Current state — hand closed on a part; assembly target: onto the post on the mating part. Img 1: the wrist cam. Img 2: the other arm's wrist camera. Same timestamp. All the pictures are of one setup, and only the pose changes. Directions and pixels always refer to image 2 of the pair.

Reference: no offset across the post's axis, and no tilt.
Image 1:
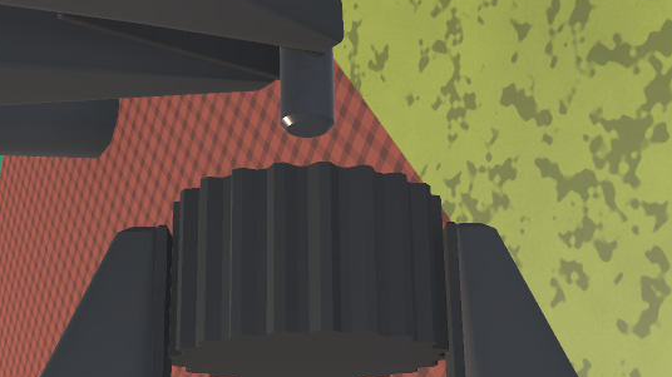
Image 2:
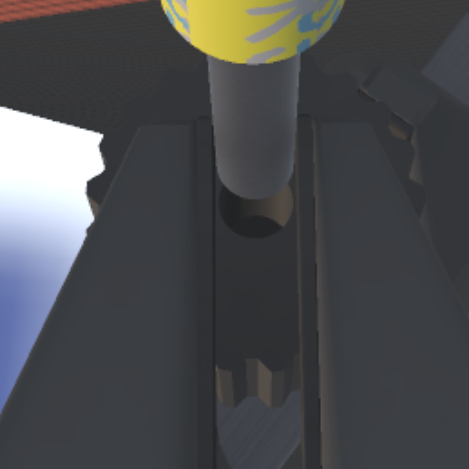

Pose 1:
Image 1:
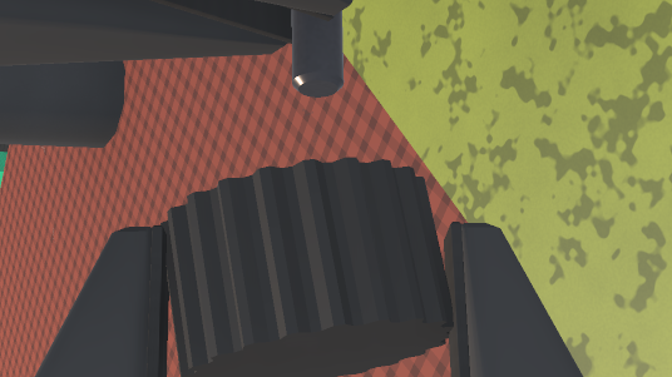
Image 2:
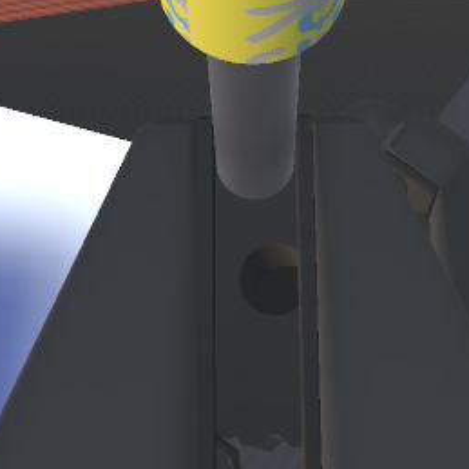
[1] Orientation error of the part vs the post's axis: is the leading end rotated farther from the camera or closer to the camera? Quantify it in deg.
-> Closer, 7.3°
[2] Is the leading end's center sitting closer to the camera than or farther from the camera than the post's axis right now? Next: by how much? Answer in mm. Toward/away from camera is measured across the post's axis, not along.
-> Closer, 5.1 mm
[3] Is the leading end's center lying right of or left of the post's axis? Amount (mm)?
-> Right, 1.8 mm
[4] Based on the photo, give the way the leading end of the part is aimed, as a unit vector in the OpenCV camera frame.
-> [-0.08, -0.26, -0.96]

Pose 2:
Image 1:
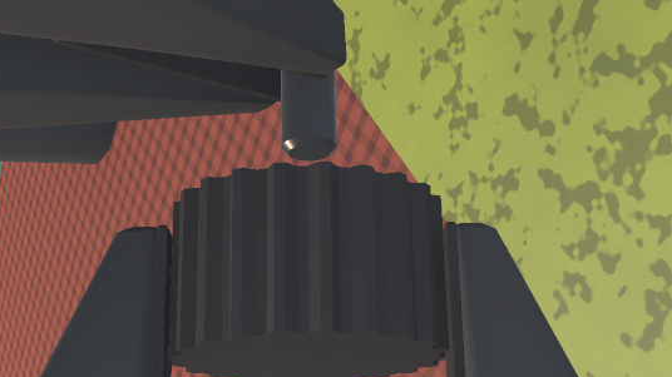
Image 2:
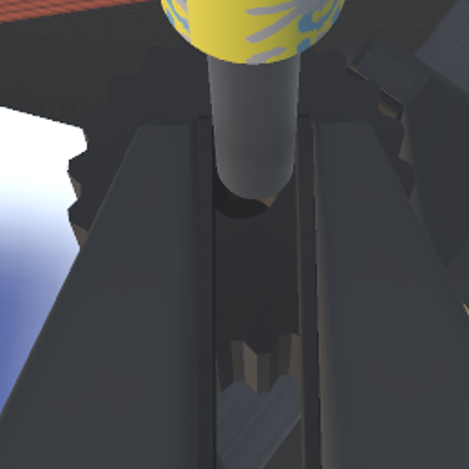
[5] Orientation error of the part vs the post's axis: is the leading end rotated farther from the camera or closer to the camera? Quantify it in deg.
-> 0.0°
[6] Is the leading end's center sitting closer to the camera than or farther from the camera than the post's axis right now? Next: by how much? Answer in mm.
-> Farther, 0.8 mm
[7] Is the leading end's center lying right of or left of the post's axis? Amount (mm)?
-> Left, 1.2 mm
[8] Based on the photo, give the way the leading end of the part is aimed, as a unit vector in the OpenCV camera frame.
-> [0.02, -0.38, -0.92]
